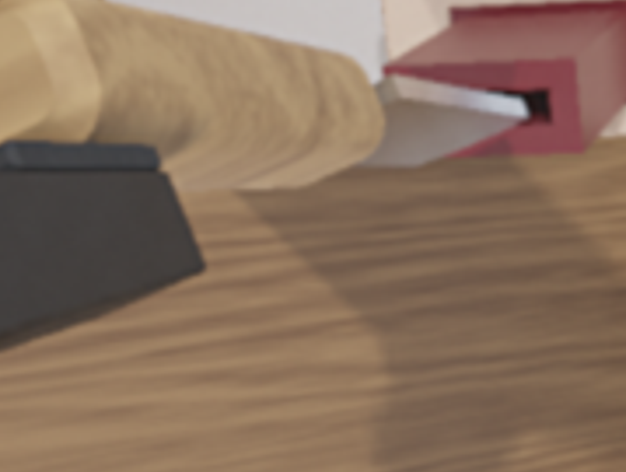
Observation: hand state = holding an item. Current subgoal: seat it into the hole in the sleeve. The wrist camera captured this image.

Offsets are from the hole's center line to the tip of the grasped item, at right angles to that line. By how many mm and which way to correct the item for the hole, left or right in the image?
1.3 mm left
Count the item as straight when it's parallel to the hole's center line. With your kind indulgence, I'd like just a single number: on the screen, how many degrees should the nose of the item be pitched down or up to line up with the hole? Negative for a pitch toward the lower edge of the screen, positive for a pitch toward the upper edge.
+15°
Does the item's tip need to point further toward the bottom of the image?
No
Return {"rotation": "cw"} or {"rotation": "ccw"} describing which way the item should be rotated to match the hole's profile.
{"rotation": "cw"}
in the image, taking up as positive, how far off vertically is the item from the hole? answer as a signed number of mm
-2.5 mm
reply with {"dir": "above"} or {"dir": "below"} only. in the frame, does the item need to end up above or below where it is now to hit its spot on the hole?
{"dir": "above"}
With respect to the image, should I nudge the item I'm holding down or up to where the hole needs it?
up
